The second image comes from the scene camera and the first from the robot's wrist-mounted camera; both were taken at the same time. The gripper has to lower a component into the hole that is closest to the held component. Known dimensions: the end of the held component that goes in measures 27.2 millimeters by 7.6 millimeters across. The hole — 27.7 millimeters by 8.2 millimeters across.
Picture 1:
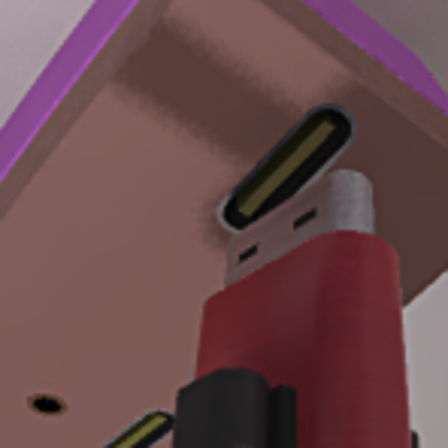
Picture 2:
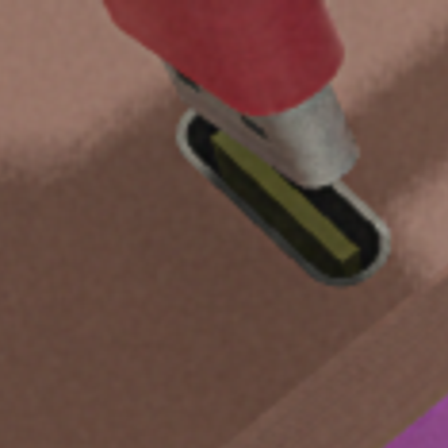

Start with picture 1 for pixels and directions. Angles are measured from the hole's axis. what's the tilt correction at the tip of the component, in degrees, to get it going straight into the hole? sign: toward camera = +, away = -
-11.2°

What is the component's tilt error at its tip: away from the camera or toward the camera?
The tip is off by 11.2° toward the camera.

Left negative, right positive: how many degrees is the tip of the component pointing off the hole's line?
13.2°

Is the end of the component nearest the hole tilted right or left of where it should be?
right
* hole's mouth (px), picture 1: (285,173)
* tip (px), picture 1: (296,217)
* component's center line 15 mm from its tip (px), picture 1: (293,303)
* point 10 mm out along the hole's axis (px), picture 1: (296,211)
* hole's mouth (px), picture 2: (283,188)
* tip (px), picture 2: (267,122)
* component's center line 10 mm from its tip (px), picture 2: (233,48)
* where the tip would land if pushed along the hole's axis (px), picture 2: (283,187)
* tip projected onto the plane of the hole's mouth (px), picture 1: (284,173)

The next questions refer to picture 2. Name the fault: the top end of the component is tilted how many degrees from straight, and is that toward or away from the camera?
14.7 degrees away from the camera

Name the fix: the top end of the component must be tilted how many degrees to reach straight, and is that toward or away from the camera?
14.7 degrees toward the camera
